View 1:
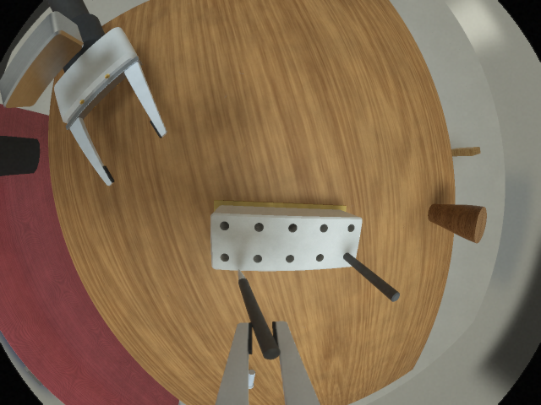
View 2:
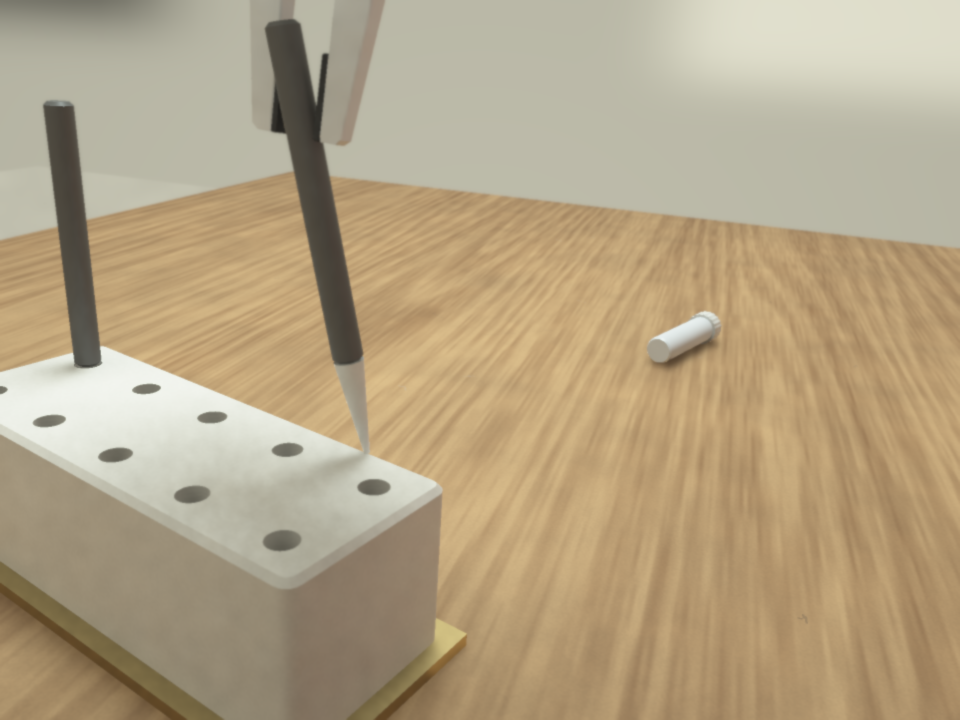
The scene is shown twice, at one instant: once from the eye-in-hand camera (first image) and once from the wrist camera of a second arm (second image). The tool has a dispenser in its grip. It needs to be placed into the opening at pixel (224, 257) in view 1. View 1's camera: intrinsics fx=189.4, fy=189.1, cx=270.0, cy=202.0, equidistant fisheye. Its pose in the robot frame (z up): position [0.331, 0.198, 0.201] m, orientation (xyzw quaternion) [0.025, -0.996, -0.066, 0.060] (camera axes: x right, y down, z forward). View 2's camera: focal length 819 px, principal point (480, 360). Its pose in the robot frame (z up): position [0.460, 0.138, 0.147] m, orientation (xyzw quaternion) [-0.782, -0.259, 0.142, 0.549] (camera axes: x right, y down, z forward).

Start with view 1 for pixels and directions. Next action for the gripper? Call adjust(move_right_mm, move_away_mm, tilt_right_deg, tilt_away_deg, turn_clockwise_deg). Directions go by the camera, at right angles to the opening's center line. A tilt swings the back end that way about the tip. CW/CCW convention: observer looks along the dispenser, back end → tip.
adjust(-14.0, -9.4, -9, 7, 0)
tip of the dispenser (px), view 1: (238, 269)
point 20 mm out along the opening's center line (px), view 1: (221, 268)
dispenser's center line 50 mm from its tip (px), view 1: (249, 298)
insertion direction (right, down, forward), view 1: [-0.12, -0.13, 0.98]
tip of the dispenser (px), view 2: (366, 452)
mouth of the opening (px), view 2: (374, 487)
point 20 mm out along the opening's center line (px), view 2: (375, 409)
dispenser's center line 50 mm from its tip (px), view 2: (329, 261)
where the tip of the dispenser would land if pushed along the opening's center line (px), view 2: (366, 453)
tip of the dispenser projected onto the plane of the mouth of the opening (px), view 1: (238, 269)
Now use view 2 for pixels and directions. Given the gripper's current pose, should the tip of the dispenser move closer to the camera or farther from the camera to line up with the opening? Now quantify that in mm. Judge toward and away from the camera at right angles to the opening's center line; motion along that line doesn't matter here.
closer, 17 mm
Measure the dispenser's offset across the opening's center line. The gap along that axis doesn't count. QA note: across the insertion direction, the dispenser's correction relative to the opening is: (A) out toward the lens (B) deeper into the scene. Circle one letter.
A
